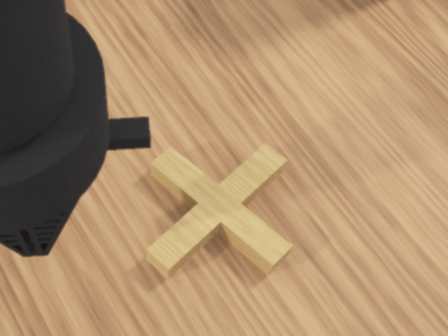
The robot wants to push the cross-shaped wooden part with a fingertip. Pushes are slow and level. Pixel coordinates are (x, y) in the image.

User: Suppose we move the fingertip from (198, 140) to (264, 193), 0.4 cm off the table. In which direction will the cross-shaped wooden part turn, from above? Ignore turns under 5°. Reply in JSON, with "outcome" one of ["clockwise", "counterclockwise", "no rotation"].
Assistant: {"outcome": "clockwise"}
